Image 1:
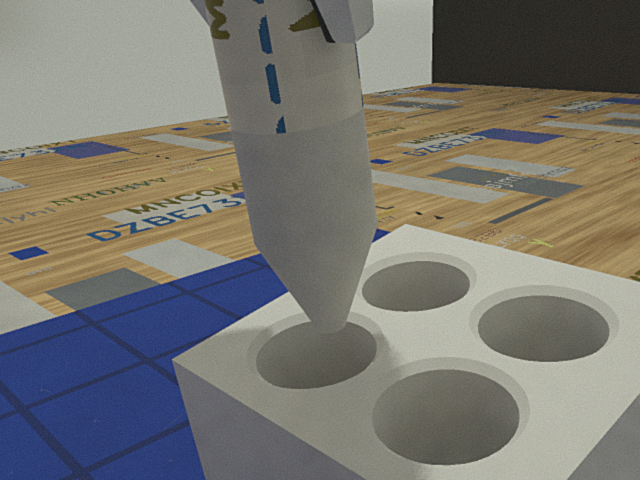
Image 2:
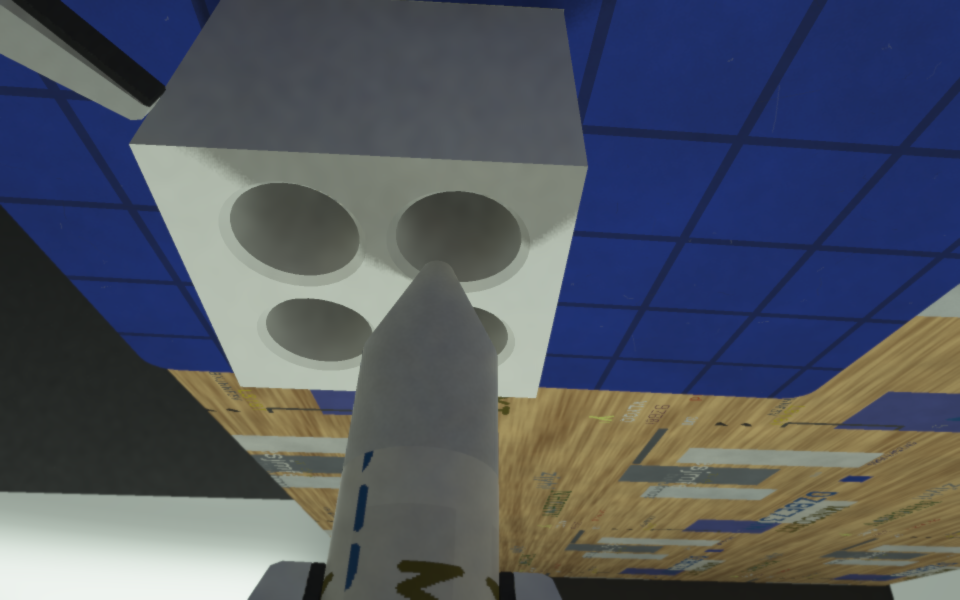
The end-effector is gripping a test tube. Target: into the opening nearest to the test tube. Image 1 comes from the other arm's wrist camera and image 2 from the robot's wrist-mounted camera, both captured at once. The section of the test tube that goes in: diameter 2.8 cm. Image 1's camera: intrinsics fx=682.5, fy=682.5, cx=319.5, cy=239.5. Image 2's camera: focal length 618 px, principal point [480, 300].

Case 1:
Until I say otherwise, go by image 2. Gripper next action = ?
Move the test tube 4.4 mm right and 2.5 mm to the near side. Then guide it straight in.
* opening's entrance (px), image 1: [314, 345]
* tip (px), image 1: [330, 325]
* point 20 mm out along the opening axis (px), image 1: [302, 274]
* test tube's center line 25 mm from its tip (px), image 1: [315, 230]
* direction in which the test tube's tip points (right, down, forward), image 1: [0.14, 0.90, 0.41]
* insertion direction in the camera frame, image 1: [0.14, 0.90, 0.41]
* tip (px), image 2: [437, 270]
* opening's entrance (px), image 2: [458, 246]
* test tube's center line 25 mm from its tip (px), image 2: [430, 358]
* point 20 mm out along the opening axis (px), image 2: [454, 311]
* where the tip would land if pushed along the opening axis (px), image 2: [439, 252]
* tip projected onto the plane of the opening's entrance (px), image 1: [334, 347]
